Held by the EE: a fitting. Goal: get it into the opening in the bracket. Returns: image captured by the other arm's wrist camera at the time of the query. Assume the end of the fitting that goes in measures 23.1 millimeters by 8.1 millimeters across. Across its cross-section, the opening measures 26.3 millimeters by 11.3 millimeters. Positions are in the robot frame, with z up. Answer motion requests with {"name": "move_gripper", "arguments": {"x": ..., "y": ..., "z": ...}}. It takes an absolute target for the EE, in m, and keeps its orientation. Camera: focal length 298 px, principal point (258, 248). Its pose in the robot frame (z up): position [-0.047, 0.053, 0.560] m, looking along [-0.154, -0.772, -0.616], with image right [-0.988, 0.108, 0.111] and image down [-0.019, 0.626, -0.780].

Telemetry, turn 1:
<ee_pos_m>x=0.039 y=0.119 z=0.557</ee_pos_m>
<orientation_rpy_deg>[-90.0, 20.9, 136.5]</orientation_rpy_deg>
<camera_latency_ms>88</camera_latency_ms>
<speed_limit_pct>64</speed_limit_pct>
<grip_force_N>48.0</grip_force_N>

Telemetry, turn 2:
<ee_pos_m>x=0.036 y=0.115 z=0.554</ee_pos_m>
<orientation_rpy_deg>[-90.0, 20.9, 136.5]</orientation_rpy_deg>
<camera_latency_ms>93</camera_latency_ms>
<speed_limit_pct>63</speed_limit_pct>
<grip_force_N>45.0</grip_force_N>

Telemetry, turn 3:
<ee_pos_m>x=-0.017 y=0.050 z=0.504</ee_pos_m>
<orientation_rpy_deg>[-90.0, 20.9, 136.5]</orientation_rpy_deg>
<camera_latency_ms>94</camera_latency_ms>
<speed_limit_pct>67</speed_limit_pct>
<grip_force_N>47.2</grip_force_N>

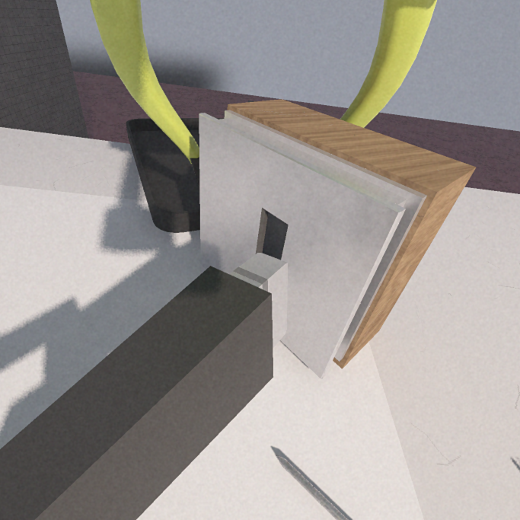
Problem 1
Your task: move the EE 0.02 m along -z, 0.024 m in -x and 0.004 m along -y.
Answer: {"name": "move_gripper", "arguments": {"x": -0.041, "y": 0.046, "z": 0.484}}
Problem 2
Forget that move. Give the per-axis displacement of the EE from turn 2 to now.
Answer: x=-0.053 y=-0.065 z=-0.050
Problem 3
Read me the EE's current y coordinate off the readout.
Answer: 0.050
